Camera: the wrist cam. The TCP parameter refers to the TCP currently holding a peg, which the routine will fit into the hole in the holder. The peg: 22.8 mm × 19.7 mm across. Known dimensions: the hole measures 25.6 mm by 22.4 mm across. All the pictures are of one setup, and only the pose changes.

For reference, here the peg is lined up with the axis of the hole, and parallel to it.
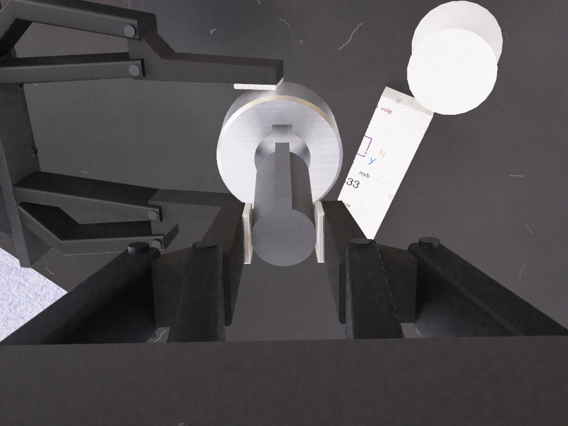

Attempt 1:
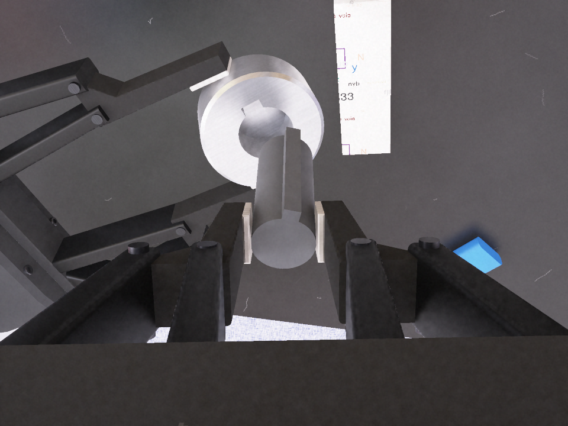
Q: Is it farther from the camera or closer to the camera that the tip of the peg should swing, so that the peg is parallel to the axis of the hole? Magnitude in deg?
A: 2° farther

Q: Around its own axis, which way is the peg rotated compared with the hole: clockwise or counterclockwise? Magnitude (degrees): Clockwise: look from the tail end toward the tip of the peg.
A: 38° clockwise

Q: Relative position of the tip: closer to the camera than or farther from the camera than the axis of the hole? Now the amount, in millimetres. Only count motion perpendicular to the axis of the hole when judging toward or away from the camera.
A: 0.1 mm closer

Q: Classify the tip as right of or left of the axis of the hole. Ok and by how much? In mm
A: 3.6 mm right

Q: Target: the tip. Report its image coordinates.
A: [285, 158]

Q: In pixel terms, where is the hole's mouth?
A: [266, 133]

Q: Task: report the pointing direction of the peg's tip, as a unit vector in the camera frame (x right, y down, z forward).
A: [0.02, -0.61, 0.80]

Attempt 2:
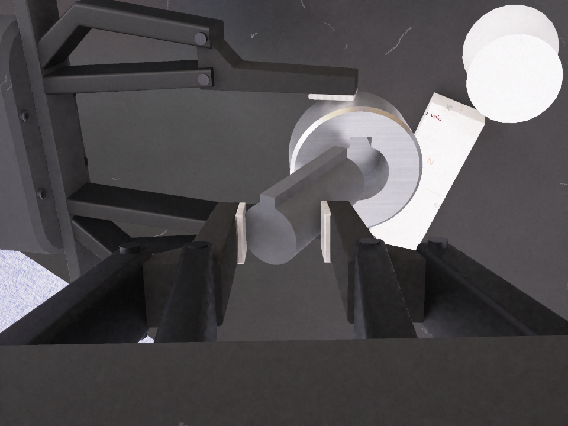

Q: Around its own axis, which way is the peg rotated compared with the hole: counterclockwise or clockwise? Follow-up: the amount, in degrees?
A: 0°

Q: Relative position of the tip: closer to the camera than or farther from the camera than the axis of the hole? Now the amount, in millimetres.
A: 3.3 mm closer

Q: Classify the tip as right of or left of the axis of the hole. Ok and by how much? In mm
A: 7.7 mm left

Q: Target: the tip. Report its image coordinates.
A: [339, 180]

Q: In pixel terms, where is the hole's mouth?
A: [359, 173]

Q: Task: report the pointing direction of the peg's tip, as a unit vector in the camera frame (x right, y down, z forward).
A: [0.52, -0.38, 0.77]
